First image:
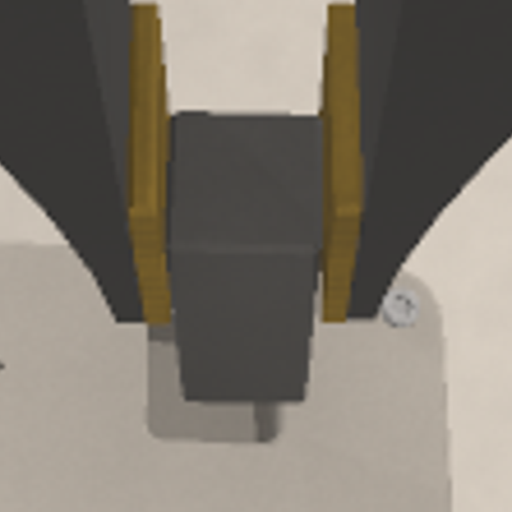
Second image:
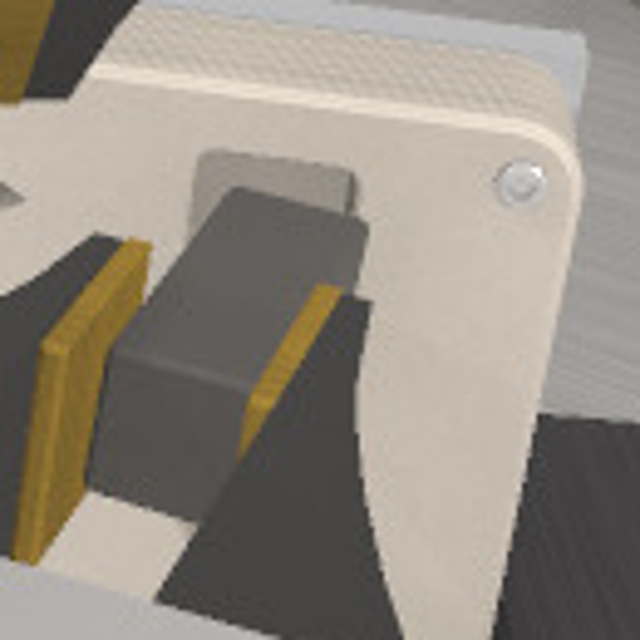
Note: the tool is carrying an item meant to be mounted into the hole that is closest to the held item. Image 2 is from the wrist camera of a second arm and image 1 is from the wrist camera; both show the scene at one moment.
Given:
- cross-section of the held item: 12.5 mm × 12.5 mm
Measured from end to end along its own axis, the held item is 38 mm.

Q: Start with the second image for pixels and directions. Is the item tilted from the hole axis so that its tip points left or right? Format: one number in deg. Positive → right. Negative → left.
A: +11

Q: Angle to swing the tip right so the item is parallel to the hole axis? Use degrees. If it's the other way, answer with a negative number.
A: -11

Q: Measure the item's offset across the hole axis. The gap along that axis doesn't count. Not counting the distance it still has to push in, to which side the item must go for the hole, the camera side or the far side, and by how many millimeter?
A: To the far side, 0.9 mm.

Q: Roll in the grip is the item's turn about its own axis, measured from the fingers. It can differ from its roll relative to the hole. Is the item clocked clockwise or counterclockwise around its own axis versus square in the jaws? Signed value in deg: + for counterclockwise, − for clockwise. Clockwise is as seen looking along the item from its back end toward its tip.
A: -2

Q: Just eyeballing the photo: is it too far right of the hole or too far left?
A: It's too far right.

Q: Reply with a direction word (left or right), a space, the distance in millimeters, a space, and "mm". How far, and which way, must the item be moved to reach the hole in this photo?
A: left 1.9 mm

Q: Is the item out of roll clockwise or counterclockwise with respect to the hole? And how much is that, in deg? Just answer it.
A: Clockwise, 3°

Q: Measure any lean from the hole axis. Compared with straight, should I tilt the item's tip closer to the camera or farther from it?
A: Closer to the camera.
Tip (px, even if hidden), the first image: (245, 347)
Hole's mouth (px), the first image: (214, 375)
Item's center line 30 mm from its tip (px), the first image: (244, 222)
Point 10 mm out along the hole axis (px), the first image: (232, 349)
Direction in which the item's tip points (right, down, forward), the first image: [-0.04, 0.37, 0.93]
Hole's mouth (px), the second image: (267, 234)
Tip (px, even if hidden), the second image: (287, 265)
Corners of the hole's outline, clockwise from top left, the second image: (197, 151), (359, 174), (335, 315), (178, 292)
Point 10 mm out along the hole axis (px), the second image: (263, 285)
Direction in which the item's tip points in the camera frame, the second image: [0.39, -0.28, 0.88]
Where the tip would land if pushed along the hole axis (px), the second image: (289, 227)
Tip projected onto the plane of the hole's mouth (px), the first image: (231, 366)
